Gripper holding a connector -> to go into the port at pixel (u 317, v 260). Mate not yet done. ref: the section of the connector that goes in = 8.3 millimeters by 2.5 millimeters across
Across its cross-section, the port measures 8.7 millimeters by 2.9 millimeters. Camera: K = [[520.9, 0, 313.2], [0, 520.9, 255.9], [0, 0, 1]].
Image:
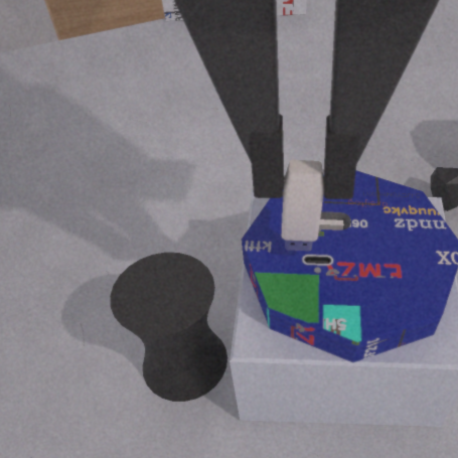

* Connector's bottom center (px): (298, 247)
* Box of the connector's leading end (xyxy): [285, 244, 311, 251]
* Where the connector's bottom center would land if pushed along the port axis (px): (297, 260)
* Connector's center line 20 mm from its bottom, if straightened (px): (299, 201)
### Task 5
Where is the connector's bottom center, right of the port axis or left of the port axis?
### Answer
Left
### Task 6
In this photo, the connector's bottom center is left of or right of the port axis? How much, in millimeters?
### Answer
6.3 mm left
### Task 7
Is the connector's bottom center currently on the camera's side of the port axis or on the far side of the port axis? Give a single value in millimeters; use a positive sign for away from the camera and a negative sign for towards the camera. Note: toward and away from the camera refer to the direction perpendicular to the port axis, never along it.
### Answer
-0.6
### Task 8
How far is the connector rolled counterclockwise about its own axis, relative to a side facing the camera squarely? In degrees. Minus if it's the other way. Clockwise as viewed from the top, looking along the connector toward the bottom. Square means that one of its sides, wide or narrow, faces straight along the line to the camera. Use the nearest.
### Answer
3
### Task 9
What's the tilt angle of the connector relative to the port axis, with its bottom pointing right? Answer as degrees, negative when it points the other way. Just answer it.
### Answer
-2
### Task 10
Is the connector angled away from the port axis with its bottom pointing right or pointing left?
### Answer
Left
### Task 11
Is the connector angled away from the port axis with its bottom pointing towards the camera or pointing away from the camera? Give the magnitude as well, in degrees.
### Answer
1° away
